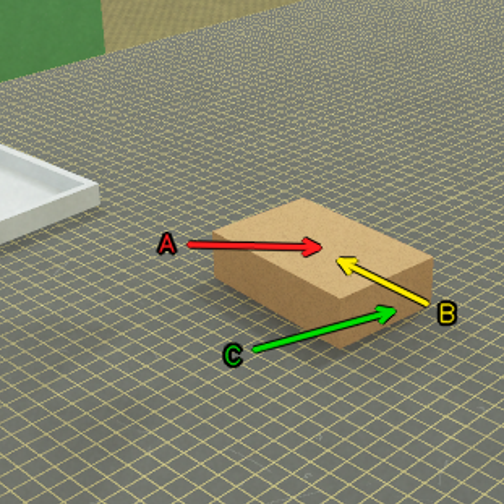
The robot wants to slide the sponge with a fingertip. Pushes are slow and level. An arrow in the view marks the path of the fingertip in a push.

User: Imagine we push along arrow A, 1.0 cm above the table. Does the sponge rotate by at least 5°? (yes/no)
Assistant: yes
